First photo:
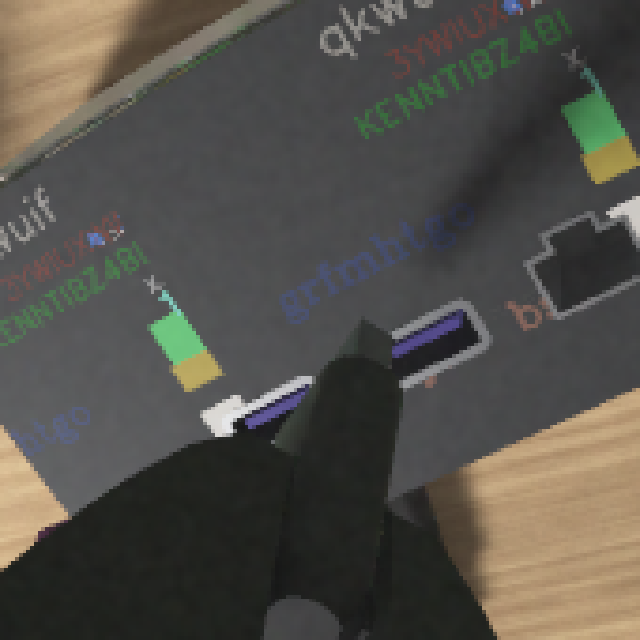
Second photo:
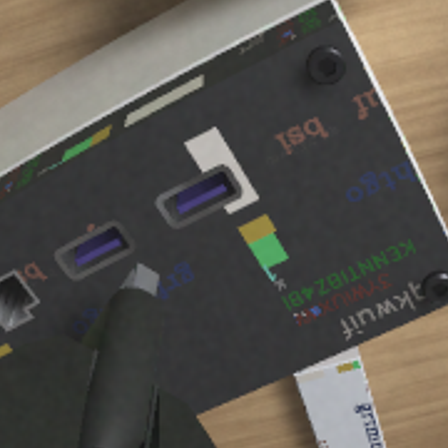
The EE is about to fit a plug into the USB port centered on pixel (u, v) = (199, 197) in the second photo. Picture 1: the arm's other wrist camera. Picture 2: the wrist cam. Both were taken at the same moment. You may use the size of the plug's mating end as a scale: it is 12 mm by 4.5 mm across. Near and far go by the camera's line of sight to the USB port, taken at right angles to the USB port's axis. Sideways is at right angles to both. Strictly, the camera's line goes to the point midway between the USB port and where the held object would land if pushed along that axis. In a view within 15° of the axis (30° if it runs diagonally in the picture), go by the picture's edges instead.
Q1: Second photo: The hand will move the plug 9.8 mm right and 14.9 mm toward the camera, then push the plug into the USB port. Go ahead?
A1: Not yet. Tilt the plug's back end 2° right and 3° away from the camera, pivoting on its tip. Turn it 26° clockwise, as seen from its back end. Then make that move, and slide it straight in.
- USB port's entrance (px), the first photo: (279, 418)
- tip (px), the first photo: (352, 364)
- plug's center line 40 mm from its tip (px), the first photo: (299, 584)
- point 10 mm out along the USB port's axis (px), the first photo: (262, 458)
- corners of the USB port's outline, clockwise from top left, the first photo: (229, 422), (309, 382), (330, 414), (251, 453)
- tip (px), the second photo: (131, 293)
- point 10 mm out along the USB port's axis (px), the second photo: (197, 224)
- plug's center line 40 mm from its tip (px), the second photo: (96, 439)
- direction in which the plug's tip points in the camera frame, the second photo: [-0.02, -0.50, 0.86]
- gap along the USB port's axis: 10.5 mm
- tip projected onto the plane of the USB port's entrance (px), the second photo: (136, 262)
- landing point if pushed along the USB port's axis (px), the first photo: (365, 326)
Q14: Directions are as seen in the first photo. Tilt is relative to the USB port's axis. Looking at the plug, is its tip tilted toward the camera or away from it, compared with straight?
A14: toward
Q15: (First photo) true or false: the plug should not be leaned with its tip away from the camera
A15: false
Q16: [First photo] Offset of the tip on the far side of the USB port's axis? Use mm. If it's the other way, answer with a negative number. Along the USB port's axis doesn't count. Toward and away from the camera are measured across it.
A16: -16.9
